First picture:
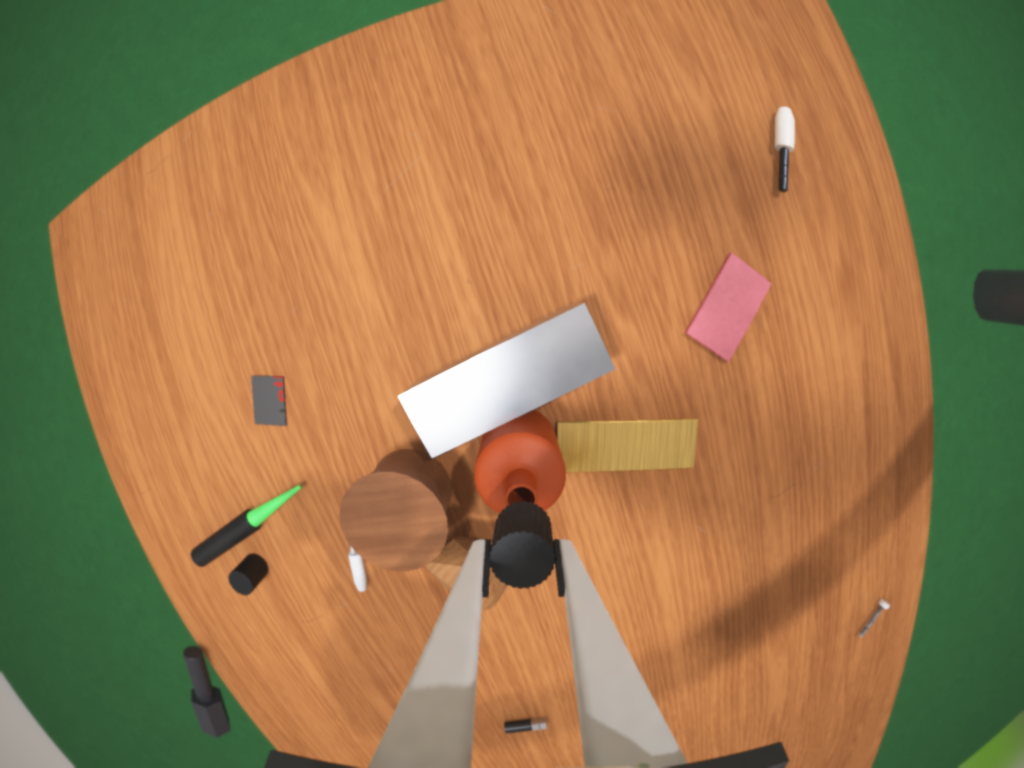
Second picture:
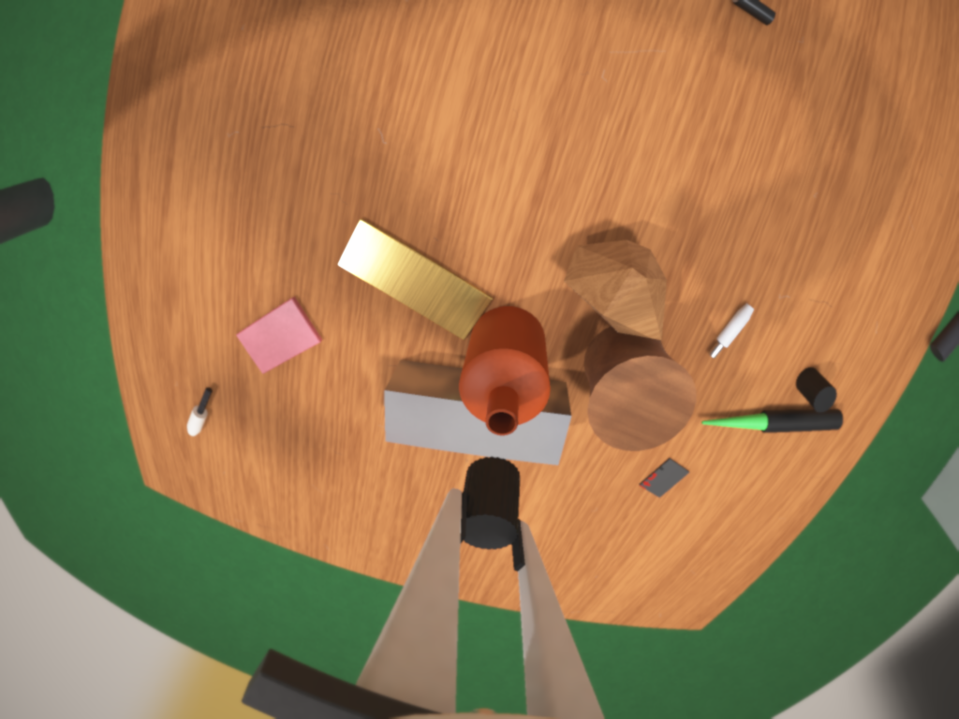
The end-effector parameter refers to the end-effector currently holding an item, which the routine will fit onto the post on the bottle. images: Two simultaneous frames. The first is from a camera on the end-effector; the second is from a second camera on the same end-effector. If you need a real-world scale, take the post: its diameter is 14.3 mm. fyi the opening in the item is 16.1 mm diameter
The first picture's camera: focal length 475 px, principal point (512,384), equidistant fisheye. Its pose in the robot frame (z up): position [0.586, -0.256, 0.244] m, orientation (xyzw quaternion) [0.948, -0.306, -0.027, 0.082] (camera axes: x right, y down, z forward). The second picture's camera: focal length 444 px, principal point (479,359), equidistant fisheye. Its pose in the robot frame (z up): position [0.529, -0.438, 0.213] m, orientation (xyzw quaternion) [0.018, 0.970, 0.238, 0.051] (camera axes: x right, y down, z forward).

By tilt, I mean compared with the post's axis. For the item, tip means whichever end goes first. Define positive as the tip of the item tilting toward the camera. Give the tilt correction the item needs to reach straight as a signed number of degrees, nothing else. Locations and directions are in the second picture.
-4

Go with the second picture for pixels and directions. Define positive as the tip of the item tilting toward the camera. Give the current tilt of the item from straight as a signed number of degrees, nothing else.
4

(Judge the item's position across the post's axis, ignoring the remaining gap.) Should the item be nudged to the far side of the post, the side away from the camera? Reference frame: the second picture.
No

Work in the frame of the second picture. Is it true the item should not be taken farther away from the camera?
Yes
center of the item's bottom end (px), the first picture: (523,527)
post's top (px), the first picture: (521,499)
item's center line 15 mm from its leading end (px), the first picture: (522,544)
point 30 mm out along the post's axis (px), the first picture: (522,531)
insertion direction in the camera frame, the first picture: [0.00, -0.17, 0.99]
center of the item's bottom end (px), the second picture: (493,475)
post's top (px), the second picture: (501,423)
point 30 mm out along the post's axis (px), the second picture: (497,468)
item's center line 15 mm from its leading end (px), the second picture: (490,505)
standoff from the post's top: 31.5 mm
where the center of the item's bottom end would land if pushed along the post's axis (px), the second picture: (497,426)
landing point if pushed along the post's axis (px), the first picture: (521,493)

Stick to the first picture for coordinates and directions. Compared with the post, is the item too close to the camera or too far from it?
Too close

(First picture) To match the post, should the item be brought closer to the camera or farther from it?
Farther
